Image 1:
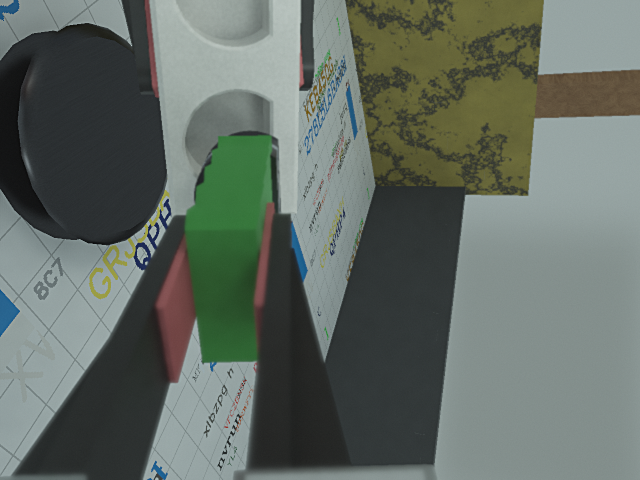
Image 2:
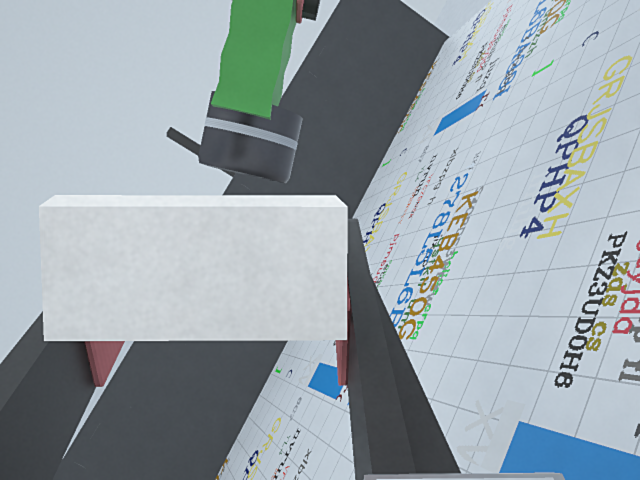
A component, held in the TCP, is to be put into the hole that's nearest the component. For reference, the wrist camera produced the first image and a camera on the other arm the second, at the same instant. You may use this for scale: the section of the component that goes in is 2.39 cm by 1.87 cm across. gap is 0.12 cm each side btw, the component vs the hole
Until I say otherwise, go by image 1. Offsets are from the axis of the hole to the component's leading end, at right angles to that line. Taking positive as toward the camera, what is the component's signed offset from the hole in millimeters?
-7 mm
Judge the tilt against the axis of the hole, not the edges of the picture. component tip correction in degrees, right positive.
-12
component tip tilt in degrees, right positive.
12
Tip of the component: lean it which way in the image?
Left
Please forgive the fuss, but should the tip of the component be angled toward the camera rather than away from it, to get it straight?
Yes
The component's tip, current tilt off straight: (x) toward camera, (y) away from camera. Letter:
y
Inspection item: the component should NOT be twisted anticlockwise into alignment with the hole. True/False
True
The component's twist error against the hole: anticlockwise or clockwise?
The twist error is anticlockwise.
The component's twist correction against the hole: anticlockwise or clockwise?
The twist correction is clockwise.
